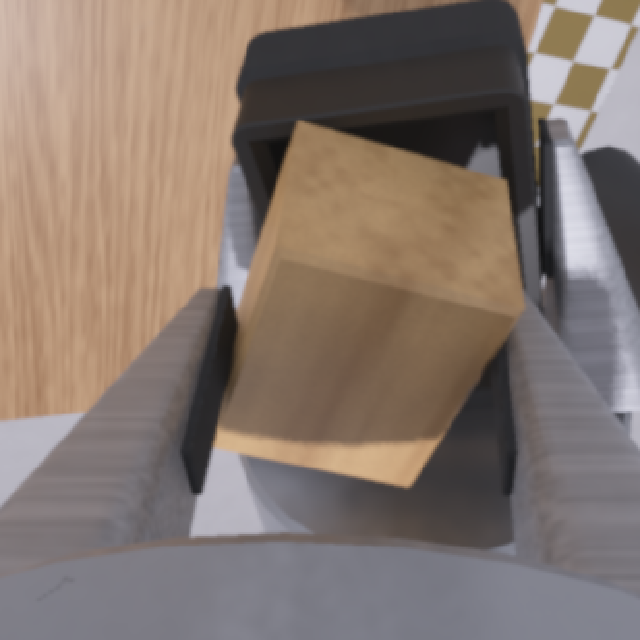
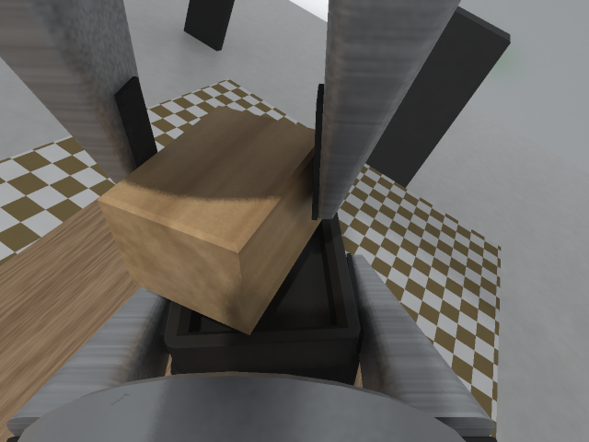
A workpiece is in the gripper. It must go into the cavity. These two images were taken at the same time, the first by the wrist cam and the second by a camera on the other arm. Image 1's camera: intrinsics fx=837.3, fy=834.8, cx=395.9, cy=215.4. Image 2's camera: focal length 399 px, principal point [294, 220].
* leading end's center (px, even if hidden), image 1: [360, 248]
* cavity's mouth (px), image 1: [403, 246]
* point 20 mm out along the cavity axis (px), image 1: [402, 339]
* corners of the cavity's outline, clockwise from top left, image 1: [265, 150], [495, 119], [518, 327], [330, 347]
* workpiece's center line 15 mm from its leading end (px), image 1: [356, 315]
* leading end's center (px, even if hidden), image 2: [237, 249]
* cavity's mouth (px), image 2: [263, 250]
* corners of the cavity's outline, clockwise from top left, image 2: [207, 198], [318, 195], [338, 320], [186, 327]
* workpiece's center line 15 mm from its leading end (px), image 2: [231, 206]
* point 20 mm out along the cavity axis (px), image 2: [259, 192]
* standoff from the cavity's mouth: 0.1 mm
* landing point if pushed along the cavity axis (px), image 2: [237, 249]
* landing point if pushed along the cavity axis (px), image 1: [361, 247]

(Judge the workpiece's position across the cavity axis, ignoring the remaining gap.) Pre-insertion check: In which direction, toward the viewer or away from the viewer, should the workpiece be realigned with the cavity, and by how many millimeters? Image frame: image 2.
Toward the viewer, 1.5 mm

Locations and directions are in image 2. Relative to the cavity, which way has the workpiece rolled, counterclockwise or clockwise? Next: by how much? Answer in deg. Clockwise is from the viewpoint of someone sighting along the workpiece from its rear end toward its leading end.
29° clockwise

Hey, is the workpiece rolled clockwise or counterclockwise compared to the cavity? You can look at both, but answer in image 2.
clockwise

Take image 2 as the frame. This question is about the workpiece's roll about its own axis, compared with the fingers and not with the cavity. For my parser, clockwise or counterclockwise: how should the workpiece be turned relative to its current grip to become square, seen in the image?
counterclockwise

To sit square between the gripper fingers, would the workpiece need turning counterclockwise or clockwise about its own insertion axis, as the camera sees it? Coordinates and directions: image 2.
Counterclockwise
